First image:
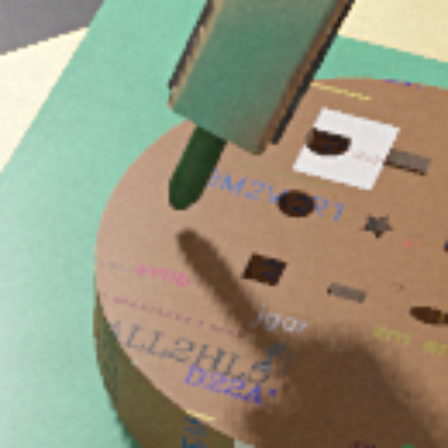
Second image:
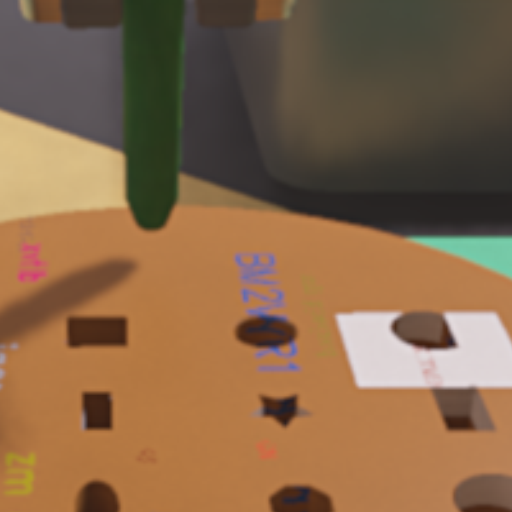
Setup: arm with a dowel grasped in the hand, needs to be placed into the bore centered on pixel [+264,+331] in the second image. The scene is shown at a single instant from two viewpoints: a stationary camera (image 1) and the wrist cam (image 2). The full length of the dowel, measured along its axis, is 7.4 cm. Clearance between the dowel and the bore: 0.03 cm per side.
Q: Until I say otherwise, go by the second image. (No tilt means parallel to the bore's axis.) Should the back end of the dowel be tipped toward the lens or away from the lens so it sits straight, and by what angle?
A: Away from the lens, 17°
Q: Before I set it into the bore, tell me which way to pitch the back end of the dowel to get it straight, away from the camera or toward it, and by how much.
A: Away from the camera by 17°
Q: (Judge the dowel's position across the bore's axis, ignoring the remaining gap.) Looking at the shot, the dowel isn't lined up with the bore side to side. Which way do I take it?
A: Right
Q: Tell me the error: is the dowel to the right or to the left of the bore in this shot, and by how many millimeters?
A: To the left, 15 millimeters
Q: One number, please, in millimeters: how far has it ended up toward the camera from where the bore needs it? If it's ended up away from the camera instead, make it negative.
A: -19 mm
